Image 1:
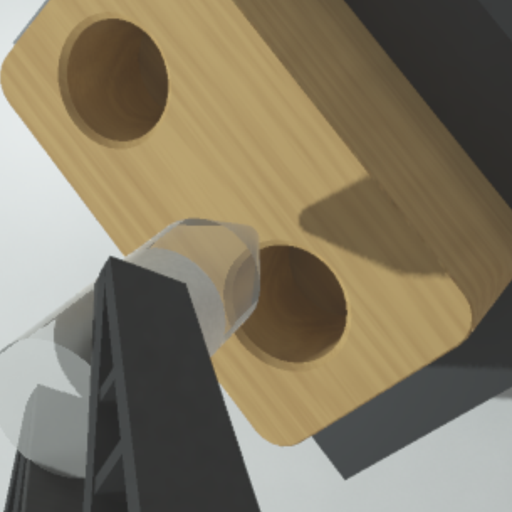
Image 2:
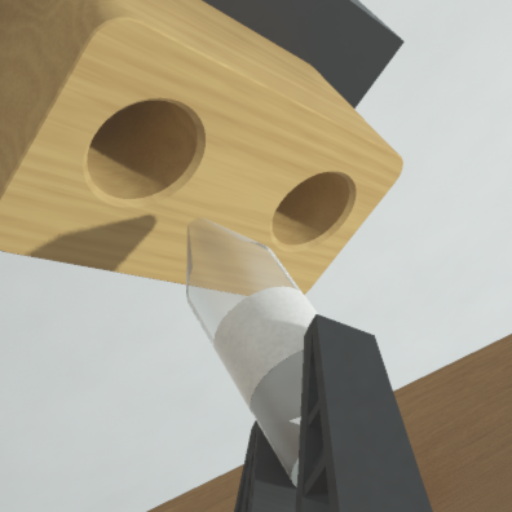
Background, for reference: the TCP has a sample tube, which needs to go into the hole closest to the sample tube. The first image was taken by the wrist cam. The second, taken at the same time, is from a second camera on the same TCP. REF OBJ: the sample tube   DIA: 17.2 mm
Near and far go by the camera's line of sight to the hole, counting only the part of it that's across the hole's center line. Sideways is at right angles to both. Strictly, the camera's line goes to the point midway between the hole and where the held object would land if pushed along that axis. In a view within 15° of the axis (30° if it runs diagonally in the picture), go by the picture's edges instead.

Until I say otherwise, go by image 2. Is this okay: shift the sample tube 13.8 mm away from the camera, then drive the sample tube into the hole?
No. That move goes the wrong way. Tilt the sample tube's tail end 2° right and 5° away from the camera, pivoting on its leading end. Shift the sample tube 13.8 mm towards the camera. Then guide it straight in.
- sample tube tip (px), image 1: (246, 237)
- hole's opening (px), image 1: (285, 306)
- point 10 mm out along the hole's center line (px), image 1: (258, 328)
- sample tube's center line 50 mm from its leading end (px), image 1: (73, 391)
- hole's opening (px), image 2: (147, 155)
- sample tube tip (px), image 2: (198, 227)
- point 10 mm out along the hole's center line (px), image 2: (172, 190)
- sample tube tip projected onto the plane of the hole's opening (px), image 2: (179, 201)
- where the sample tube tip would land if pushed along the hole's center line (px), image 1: (267, 224)
